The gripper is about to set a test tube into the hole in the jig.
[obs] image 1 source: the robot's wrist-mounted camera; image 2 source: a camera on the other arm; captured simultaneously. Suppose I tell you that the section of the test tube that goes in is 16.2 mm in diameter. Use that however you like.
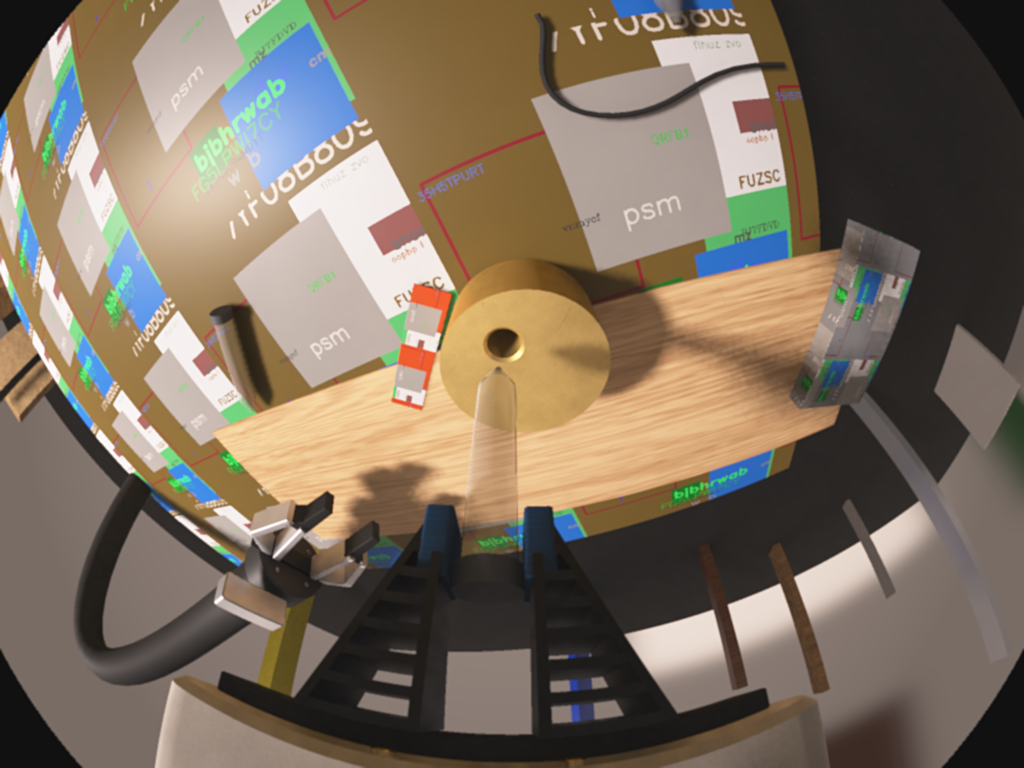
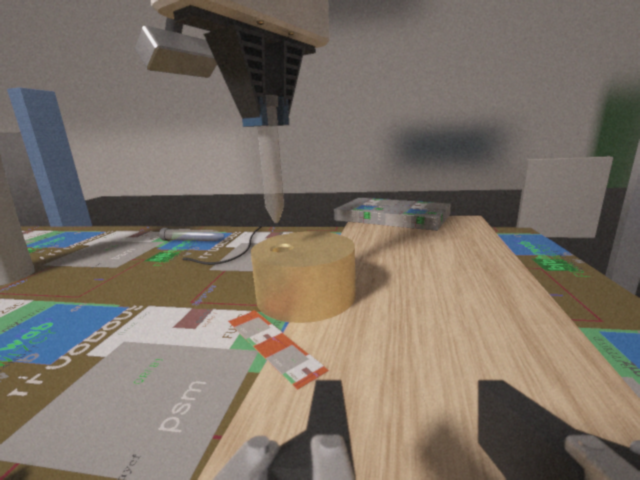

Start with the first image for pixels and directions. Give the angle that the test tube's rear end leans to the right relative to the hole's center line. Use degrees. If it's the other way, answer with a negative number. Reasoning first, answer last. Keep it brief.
Tip at x=498, y=370
50 mm back along its center line: x=494, y=451
If it were straight, that would be at x=494, y=451
The difference has a component of 0.0 px to the right
At about 2.84 px/mm, that's 0.0 / 2.84 = 0.0 mm
Its rear end leans asin(0.0 / 50) = 0° that way
Final answer: 0
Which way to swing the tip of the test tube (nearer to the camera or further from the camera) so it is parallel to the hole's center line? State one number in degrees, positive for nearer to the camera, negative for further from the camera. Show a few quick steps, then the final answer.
If it were straight, the test tube would be seen about 35° from end-on
It's seen about 35° from end-on
Its rear end leans 35 - 35 = 0°
Final answer: 0
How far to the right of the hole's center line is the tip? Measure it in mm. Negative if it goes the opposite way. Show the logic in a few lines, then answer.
Tip at x=498, y=370, hole at x=503, y=345
Gap along the axis ≈ 25.0 mm
Pushed straight in, it lands at x=499, y=342
Its miss has a component of 4.2 px to the left
Scale that way ≈ 1.93 px/mm
Offset = 4.2 / 1.93 = 2.2 mm
Final answer: -2.2
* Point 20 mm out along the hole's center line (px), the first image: x=503, y=366
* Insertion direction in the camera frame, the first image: [0.00, -0.60, 0.80]
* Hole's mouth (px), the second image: x=281, y=248
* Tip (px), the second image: x=276, y=222
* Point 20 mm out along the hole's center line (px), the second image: x=279, y=226
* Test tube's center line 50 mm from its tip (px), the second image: x=271, y=164
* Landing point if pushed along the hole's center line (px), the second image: x=278, y=248
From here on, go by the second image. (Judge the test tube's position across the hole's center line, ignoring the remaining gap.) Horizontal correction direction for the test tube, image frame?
right
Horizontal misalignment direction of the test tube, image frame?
left
